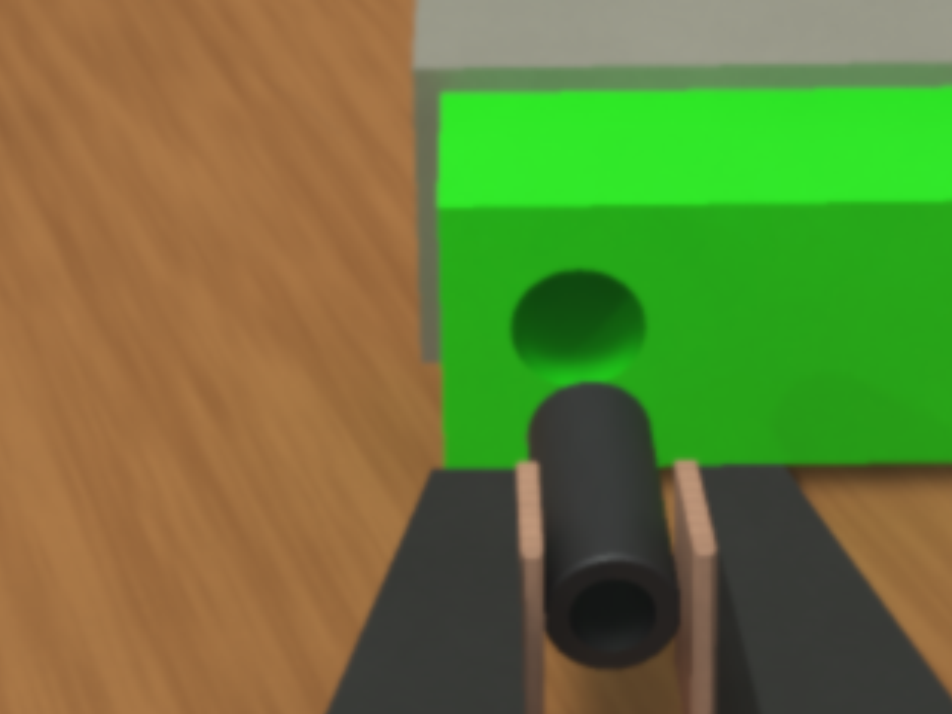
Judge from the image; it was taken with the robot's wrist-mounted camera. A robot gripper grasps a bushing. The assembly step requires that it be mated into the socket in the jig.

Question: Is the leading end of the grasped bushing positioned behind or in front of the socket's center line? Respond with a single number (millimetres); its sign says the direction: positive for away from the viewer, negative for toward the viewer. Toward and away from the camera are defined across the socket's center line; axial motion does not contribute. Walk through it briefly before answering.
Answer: Tip at [589, 435], socket at [578, 328]
Gap along the axis ≈ 21.4 mm
Pushed straight in, it lands at [578, 284]
Its miss has a component of 44.2 px toward the viewer
Scale that way ≈ 11.02 px/mm
Offset = 44.2 / 11.02 = 4.0 mm
Answer: -4.0
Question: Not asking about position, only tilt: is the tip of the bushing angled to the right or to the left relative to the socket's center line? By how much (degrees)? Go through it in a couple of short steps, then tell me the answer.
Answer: Tip at [589, 435]
20 mm back along its center line: [611, 604]
If it were straight, that would be at [602, 611]
The difference has a component of 9.6 px to the right
At about 15.88 px/mm, that's 9.6 / 15.88 = 0.6 mm
Its tail end leans asin(0.6 / 20) = 2° that way, so its tip points to the left
Answer: left, 2°
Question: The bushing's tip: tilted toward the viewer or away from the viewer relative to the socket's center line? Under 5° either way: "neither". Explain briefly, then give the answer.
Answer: If it were straight, the bushing would be seen about 33° from end-on
It's seen about 32° from end-on
Its tail end leans 33 - 32 = 1° toward the viewer, so its tip points away from the viewer
Answer: neither
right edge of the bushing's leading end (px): [651, 429]
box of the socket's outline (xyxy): [510, 269, 645, 385]
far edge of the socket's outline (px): [582, 385]
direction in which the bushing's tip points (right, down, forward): [-0.05, -0.42, 0.91]
